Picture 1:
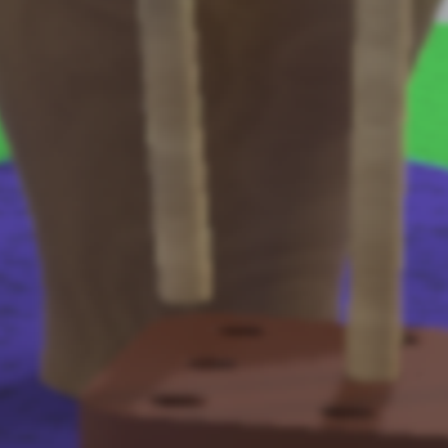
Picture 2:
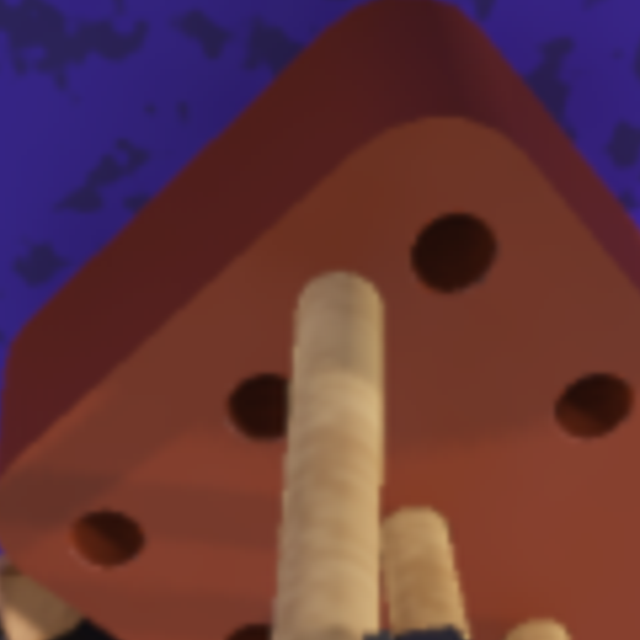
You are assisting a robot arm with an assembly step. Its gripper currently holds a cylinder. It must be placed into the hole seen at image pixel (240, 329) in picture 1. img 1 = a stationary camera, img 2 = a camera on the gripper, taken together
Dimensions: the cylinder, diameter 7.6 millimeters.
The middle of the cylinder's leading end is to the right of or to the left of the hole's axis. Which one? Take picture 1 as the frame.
Left
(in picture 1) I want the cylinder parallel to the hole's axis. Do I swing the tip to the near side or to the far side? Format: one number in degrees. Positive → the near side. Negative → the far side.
4.4
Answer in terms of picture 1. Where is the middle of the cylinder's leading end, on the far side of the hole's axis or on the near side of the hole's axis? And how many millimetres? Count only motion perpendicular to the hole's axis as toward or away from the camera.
Near side, 7.6 mm
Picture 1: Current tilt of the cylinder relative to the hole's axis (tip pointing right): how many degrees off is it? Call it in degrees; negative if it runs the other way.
4.5
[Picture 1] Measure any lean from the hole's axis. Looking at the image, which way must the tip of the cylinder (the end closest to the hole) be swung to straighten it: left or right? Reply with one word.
left
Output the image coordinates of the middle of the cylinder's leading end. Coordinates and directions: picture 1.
[186, 295]
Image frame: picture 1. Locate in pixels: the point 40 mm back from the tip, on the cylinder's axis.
[167, 30]
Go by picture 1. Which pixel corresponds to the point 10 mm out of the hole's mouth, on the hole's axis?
[241, 265]
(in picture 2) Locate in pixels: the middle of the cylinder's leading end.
[339, 311]
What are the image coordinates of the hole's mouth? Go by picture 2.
[452, 255]
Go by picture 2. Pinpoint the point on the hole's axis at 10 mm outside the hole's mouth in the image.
[468, 314]
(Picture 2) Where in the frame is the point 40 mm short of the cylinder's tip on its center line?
[326, 620]
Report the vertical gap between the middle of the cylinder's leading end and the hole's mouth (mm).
6.7 mm
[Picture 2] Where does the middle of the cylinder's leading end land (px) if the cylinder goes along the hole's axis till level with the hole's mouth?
[333, 271]
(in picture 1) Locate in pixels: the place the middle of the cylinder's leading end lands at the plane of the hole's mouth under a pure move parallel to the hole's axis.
[185, 339]
